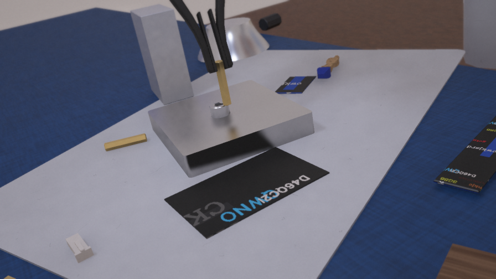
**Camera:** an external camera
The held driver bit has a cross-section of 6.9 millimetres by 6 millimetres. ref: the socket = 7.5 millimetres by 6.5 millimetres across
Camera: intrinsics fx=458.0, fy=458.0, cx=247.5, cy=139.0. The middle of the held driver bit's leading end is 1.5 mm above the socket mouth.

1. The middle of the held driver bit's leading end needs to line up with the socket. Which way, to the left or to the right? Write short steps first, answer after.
Lower end at (227, 104), socket at (218, 104)
Gap along the axis ≈ 1.5 mm
Pushed straight in, it lands at (227, 106)
Its miss has a component of 8.5 px to the right
Scale that way ≈ 1.35 px/mm
Offset = 8.5 / 1.35 = 6.3 mm
Answer: left
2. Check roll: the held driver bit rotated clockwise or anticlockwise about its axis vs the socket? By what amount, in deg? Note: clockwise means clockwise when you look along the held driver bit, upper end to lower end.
Unclear from this view: probably between 14 deg clockwise and 35 deg anticlockwise. I'd look again from closer, or from another side.
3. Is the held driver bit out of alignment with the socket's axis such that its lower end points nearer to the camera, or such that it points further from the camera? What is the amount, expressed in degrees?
1 deg further
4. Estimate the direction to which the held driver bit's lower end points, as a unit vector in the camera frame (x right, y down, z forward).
[0.17, 0.89, 0.43]
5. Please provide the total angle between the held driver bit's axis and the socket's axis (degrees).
1
